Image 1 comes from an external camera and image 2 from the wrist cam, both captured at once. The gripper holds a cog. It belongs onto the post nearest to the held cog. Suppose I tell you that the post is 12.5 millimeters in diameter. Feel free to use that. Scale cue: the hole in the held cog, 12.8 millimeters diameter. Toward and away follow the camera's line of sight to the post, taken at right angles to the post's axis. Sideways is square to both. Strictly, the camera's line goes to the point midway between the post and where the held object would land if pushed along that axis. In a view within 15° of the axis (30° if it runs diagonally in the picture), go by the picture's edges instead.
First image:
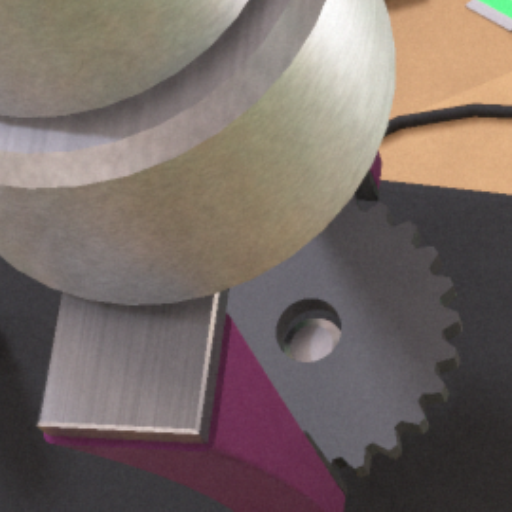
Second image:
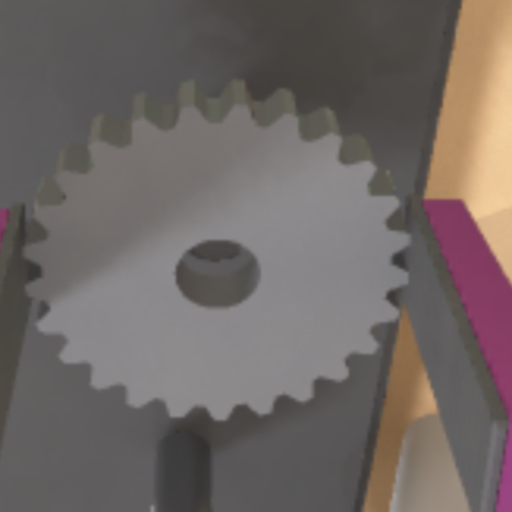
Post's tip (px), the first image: [311, 345]
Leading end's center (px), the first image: [315, 340]
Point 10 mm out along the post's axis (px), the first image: [302, 330]
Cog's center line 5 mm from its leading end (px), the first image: [310, 333]
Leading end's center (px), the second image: [216, 243]
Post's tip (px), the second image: [216, 238]
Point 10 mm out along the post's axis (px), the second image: [219, 282]
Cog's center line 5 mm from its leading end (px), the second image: [217, 265]
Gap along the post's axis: 3 mm
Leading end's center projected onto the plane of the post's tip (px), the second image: [215, 232]
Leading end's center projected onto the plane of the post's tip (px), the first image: [317, 345]
